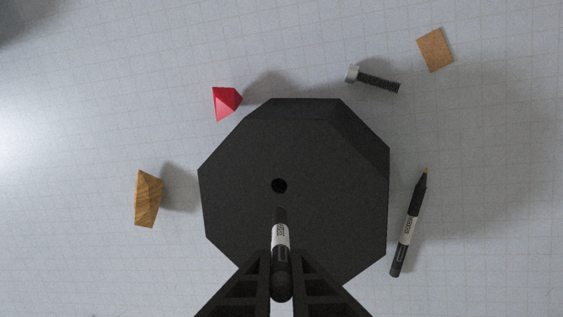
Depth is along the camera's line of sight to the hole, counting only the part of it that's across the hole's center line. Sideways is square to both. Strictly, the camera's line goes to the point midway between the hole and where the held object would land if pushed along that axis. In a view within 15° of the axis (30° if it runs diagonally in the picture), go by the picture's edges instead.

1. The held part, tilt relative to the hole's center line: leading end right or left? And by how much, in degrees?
Left, 8 degrees

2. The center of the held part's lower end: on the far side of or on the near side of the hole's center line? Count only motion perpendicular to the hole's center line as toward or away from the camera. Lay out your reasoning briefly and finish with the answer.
Leading end at [279, 206], hole at [279, 186]
Gap along the axis ≈ 28.1 mm
Pushed straight in, it lands at [291, 185]
Its miss has a component of 7.1 px to the near side
Scale that way ≈ 1.47 px/mm
Offset = 7.1 / 1.47 = 4.8 mm
Answer: Near side

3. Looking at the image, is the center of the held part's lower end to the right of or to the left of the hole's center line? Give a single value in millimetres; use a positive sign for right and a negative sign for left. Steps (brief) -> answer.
Leading end at [279, 206], hole at [279, 186]
Gap along the axis ≈ 28.1 mm
Pushed straight in, it lands at [291, 185]
Its miss has a component of 10.4 px right
Scale that way ≈ 1.66 px/mm
Offset = 10.4 / 1.66 = 6.3 mm
Answer: 6.3

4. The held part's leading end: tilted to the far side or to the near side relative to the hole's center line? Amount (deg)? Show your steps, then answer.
Leading end at [279, 206]
50 mm back along its center line: [280, 243]
If it were straight, that would be at [249, 259]
The difference has a component of 26.6 px to the near side
At about 1.96 px/mm, that's 26.6 / 1.96 = 13.6 mm
Its rear end leans asin(13.6 / 50) = 16° that way, so its leading end points to the far side
Answer: Far side, 16 degrees

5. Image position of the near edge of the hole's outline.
[282, 180]

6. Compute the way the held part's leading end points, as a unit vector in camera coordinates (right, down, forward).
[-0.01, -0.18, 0.98]
